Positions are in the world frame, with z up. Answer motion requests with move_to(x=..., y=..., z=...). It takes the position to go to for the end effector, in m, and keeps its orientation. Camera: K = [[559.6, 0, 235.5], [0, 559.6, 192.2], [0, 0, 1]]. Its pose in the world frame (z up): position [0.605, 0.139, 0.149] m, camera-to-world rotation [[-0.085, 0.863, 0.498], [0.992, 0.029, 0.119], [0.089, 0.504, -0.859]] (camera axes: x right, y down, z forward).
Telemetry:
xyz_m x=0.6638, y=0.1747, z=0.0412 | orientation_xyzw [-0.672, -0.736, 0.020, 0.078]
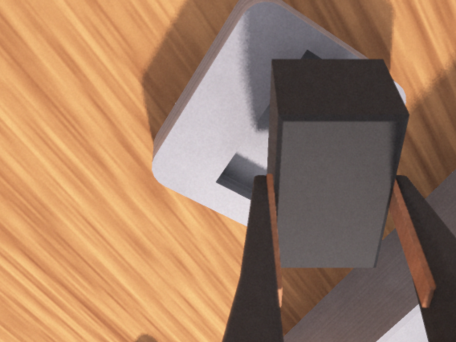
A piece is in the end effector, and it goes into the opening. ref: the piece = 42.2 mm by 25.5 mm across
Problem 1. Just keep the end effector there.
move_to(x=0.6638, y=0.1747, z=0.0412)

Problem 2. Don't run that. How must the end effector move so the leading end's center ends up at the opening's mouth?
move_to(x=0.6695, y=0.1719, z=0.0339)
